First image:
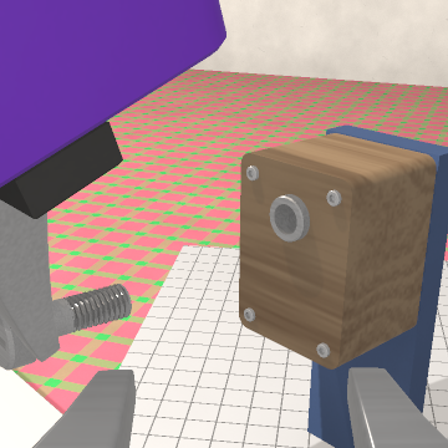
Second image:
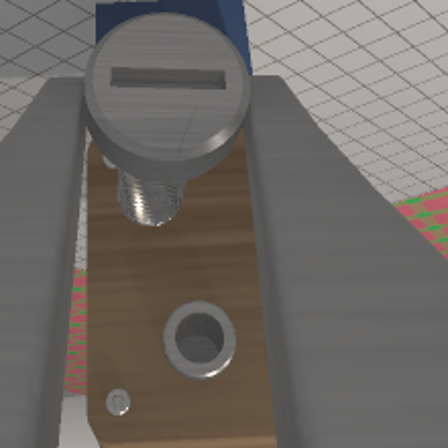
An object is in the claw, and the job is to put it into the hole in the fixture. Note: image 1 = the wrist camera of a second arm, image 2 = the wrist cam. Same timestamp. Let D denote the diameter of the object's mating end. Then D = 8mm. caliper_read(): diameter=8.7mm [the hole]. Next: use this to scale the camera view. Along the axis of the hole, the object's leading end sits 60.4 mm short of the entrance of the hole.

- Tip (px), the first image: [123, 300]
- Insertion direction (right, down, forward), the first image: [0.73, -0.28, 0.62]
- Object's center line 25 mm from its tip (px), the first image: [17, 329]
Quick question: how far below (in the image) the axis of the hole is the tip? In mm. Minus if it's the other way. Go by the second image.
-2.6
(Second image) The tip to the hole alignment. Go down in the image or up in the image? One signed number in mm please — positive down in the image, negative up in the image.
2.6
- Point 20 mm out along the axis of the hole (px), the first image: [232, 236]
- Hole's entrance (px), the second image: [199, 337]
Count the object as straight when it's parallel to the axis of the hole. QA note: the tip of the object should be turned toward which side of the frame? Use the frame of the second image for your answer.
Right
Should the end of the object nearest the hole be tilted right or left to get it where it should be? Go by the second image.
right
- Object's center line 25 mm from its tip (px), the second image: [164, 102]
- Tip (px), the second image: [149, 195]
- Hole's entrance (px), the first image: [285, 219]
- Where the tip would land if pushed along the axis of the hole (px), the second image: [156, 322]
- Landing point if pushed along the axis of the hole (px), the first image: [305, 236]
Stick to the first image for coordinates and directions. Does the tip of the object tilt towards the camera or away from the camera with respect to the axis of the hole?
Towards
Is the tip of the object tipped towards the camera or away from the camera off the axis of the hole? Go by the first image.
Towards
